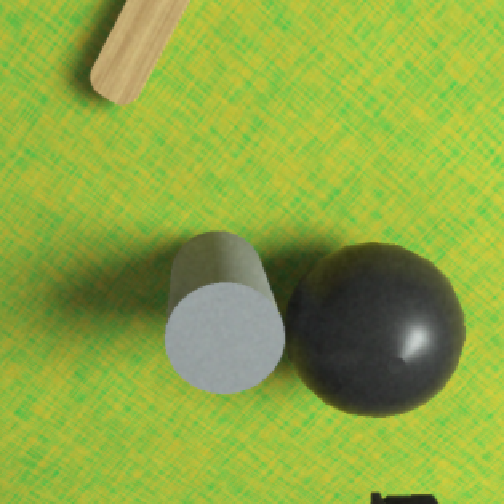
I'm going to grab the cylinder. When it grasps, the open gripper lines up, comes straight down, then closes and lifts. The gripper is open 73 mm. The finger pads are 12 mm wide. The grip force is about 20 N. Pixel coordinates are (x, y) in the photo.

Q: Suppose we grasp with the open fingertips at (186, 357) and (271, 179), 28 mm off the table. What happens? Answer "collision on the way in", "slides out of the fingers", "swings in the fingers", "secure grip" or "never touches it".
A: secure grip
